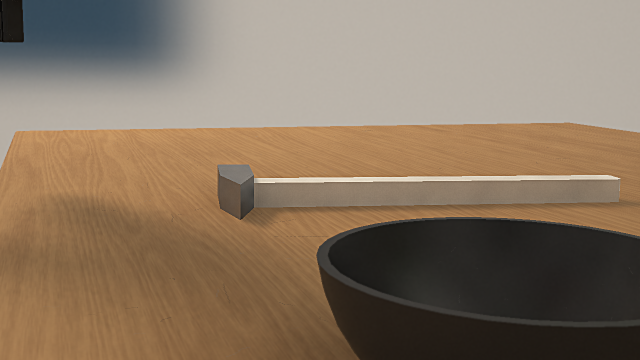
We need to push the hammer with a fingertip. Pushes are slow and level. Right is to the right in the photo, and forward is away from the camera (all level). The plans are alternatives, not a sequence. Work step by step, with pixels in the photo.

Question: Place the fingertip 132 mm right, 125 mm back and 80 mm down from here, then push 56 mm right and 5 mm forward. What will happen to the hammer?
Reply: Center of mass: [271, 188]
Path: [160, 184] to [258, 184]
Looking along the push, its line passes 25 mm right of the center of mass.
Pushing on the right turns it counterclockwise.
Answer: It slides, and turns counterclockwise by about 20° (seen from above).

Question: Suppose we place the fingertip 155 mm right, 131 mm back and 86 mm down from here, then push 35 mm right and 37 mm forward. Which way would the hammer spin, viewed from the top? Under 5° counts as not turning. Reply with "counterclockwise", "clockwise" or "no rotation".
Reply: Center of mass: [271, 188]
Path: [197, 196] to [263, 186]
Looking along the push, its line passes 3 mm left of the center of mass.
That leaves almost no lever to turn it.
Answer: no rotation
